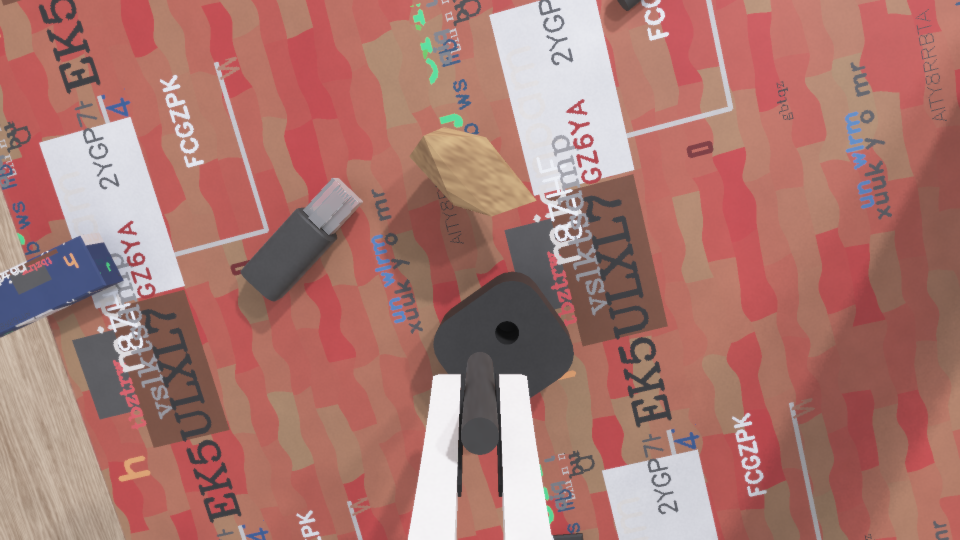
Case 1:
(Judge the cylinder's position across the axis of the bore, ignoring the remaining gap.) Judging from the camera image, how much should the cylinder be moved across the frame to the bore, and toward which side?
7.3 mm toward the right

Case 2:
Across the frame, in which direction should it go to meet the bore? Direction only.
right

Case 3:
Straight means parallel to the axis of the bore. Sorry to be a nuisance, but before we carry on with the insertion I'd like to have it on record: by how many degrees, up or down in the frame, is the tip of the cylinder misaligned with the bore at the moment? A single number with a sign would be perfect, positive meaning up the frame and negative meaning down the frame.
-4°

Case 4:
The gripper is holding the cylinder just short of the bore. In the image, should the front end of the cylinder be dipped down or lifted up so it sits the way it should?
up

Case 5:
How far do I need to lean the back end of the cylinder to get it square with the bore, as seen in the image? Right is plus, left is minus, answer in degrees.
-3°

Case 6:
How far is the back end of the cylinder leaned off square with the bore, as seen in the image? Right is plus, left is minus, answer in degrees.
3°

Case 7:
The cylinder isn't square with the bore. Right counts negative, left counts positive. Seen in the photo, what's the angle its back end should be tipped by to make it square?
3°

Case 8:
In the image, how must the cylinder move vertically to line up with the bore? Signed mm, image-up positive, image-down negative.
+3.5 mm

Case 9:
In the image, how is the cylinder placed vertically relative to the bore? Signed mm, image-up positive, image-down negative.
-3.5 mm
